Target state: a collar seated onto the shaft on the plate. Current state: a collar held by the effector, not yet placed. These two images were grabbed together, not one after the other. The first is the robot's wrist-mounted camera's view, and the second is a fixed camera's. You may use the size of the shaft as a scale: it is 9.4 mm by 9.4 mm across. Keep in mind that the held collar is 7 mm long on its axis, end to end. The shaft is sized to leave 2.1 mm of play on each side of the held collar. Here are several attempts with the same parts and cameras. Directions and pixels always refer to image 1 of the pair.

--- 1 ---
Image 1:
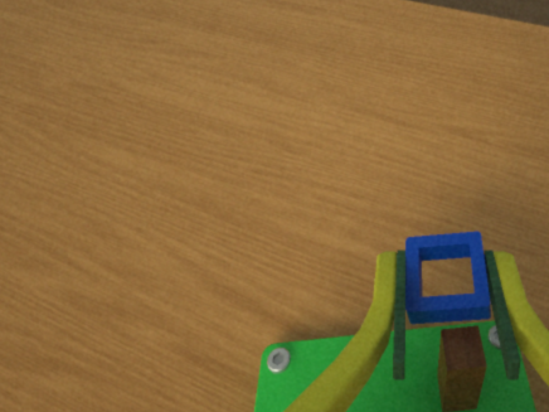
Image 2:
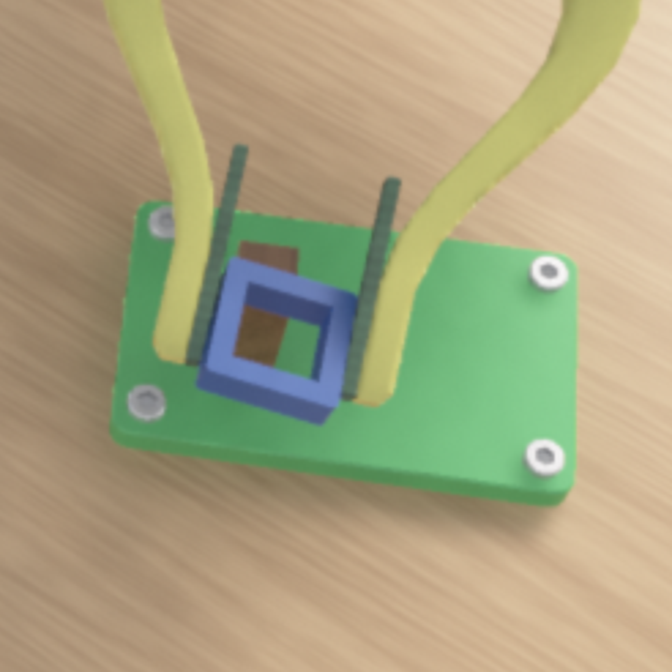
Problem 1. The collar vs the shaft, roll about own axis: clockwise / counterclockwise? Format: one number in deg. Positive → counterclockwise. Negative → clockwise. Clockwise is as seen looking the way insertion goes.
-6
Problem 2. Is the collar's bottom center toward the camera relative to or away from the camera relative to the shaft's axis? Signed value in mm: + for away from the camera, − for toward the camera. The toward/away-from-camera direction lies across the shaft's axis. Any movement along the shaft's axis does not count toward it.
14.6
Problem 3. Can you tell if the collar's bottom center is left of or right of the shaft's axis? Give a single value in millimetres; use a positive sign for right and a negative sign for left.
-5.8
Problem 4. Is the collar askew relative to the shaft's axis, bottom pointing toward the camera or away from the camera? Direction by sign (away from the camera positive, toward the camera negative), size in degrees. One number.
2
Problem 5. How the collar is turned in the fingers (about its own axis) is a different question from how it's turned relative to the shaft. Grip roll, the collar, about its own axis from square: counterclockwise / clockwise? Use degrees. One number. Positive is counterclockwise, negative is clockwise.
0
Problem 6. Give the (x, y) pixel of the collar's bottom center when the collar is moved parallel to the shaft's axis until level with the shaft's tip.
(447, 286)
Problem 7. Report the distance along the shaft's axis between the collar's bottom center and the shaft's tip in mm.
1.7 mm

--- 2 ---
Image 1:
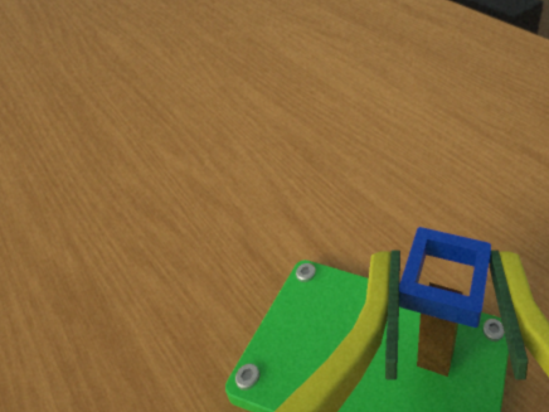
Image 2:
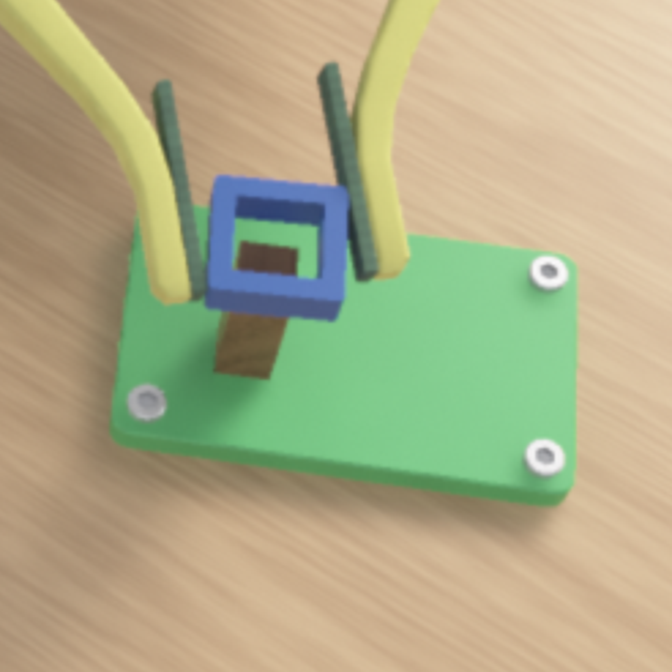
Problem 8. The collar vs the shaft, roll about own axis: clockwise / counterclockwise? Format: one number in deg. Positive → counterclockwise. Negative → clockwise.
2
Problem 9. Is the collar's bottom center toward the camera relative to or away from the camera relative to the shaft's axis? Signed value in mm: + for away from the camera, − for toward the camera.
1.9
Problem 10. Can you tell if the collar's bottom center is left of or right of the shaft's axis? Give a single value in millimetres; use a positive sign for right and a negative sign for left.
0.2
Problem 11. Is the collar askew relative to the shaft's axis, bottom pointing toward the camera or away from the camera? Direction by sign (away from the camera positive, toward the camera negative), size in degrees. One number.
0
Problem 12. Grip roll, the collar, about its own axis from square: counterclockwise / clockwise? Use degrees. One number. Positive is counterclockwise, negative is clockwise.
-15
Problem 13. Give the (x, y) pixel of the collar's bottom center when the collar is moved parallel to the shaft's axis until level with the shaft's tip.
(443, 295)
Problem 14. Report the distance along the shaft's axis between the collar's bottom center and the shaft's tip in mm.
6.2 mm
